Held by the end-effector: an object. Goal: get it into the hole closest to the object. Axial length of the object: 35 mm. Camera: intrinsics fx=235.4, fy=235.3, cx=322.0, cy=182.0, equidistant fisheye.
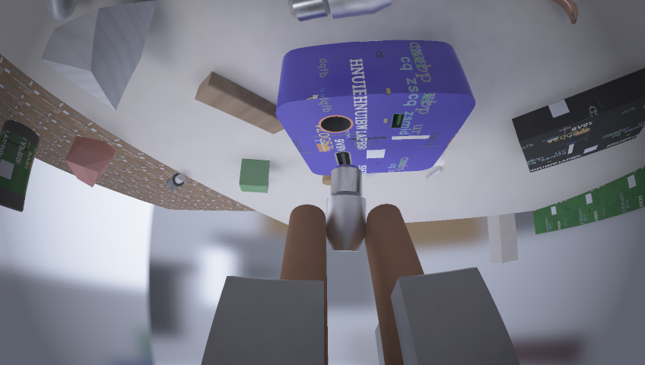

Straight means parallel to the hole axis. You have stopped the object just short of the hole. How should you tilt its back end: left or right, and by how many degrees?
Right, 2°
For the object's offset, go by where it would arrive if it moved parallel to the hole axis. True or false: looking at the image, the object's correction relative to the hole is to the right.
False
